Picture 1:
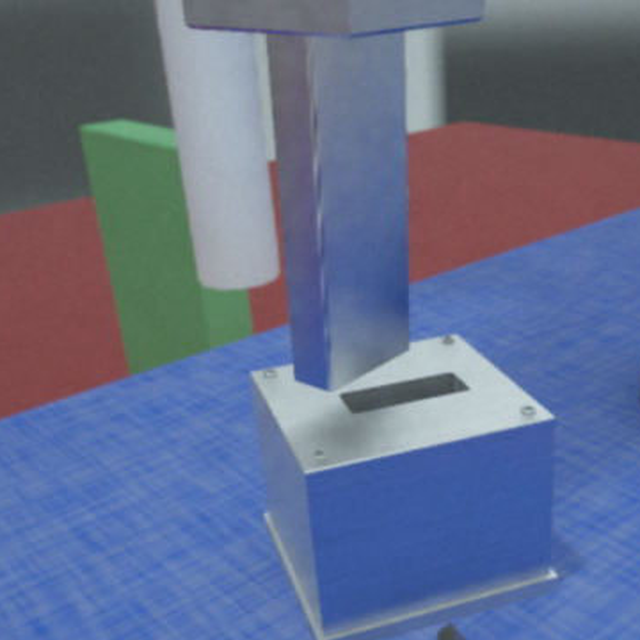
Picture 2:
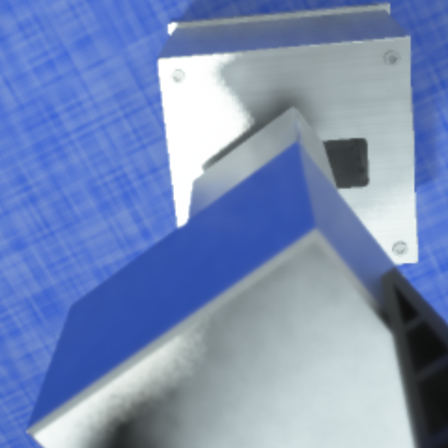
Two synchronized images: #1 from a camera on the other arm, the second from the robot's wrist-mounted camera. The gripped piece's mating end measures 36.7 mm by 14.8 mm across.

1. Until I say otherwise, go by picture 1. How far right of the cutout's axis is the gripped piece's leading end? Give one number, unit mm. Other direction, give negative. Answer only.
-14
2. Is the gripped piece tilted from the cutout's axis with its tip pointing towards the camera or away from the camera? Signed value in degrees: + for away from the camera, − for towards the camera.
1
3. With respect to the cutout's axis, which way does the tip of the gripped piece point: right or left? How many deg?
2 deg left
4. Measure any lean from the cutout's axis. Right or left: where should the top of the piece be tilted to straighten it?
left
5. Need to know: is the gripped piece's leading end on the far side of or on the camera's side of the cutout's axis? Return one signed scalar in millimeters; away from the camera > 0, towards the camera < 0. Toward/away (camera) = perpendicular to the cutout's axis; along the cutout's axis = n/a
1
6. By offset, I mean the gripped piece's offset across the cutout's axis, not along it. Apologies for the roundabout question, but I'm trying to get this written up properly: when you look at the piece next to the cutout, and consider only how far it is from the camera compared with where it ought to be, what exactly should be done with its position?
Move it closer to the camera
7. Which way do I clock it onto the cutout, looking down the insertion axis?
Clockwise
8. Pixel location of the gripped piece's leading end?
(353, 363)
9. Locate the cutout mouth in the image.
(404, 392)
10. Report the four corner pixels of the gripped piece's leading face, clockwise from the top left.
(291, 379), (373, 337), (412, 348), (331, 393)
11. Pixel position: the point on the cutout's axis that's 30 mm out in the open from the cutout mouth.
(399, 294)
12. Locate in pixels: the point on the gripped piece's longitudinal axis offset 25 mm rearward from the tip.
(350, 281)
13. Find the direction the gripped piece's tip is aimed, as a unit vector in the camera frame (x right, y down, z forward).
[0.01, 0.88, 0.48]
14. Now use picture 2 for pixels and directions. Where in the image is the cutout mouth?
(304, 167)
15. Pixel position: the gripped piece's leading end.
(257, 164)
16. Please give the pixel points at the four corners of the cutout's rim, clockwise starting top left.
(238, 147), (367, 137), (369, 186), (243, 196)
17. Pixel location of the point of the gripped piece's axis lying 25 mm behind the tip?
(259, 196)
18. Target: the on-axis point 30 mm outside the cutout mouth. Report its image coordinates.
(310, 202)
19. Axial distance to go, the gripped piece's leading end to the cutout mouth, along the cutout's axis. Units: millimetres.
10 mm
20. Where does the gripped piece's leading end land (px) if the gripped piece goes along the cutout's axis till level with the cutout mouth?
(257, 154)
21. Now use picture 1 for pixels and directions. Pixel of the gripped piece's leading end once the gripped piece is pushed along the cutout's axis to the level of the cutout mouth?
(356, 393)
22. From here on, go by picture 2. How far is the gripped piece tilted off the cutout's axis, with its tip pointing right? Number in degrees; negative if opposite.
-1
